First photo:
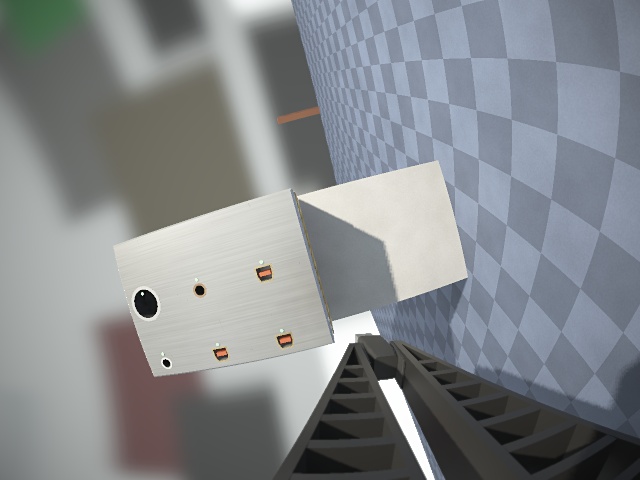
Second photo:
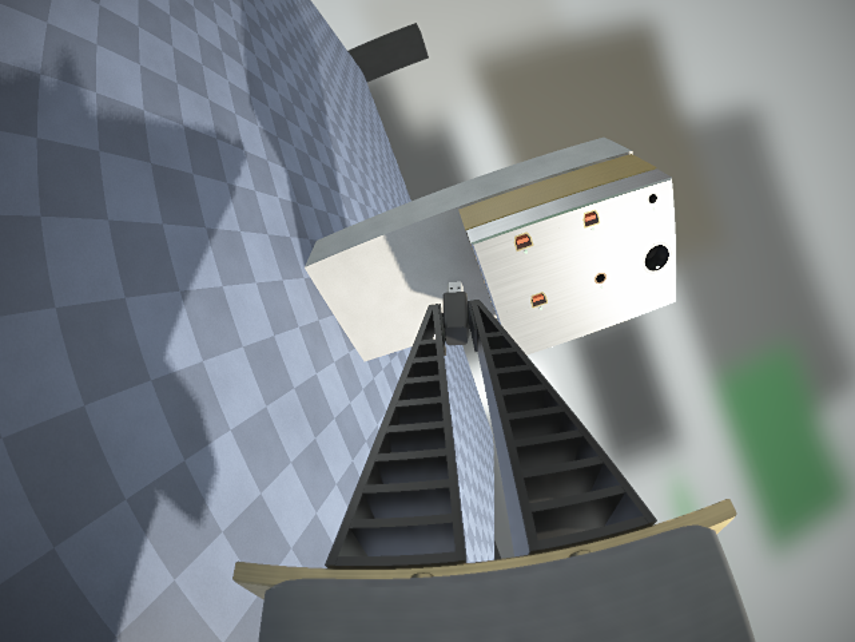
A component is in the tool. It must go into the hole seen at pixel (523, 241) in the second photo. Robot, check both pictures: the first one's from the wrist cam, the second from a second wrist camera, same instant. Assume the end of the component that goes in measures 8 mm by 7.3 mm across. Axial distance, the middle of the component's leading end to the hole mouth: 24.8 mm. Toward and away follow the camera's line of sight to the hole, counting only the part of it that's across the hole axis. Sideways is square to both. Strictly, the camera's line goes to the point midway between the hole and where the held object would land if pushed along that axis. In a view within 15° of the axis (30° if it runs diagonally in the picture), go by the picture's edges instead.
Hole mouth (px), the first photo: [285, 341]
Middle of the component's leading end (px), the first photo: [362, 340]
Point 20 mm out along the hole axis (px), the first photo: [281, 354]
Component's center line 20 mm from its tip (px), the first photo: [374, 354]
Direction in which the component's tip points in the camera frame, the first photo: [-0.09, 0.03, 1.00]
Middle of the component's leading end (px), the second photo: [455, 287]
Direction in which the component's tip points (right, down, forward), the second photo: [0.05, -0.62, 0.78]
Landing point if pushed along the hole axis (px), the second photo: [450, 263]
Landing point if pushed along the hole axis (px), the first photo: [356, 325]

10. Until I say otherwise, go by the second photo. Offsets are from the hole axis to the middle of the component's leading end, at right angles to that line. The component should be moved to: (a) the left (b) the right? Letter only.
b

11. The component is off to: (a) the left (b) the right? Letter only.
a

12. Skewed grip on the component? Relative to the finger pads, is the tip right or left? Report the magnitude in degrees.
5° right

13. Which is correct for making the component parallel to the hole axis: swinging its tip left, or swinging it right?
Left

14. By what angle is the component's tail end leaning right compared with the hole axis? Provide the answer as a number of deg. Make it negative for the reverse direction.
-6

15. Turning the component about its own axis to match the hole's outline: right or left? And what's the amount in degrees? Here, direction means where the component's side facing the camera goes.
16° left

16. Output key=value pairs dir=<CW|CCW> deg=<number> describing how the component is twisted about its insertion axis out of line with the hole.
dir=CW deg=16
